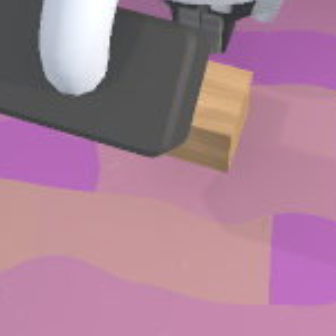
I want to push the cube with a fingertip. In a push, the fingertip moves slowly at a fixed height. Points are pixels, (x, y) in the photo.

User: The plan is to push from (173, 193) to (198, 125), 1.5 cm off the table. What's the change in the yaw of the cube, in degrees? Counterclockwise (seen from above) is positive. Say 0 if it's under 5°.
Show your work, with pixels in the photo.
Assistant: In the photo, it goes mostly up.
The center of mass is at (203, 113).
The push's line passes through the center of mass.
Pushing up, through the center of mass, slides it with almost no turn.
Answer: 0
